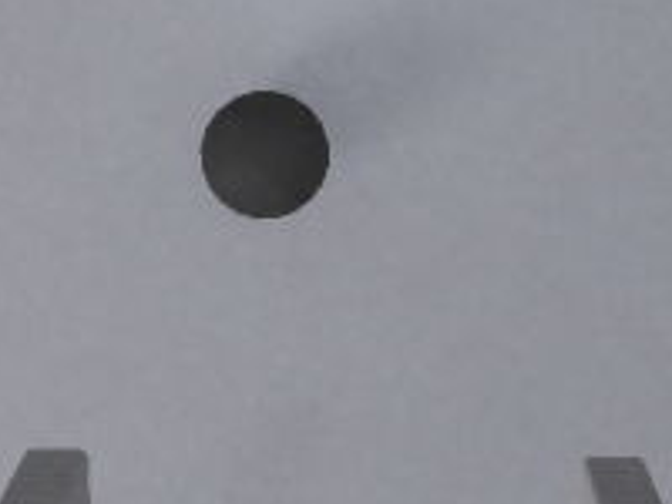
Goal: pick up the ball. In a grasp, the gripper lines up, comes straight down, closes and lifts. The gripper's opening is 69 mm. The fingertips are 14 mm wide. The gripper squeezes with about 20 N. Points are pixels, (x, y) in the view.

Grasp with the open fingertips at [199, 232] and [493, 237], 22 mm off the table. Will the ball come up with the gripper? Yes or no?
No
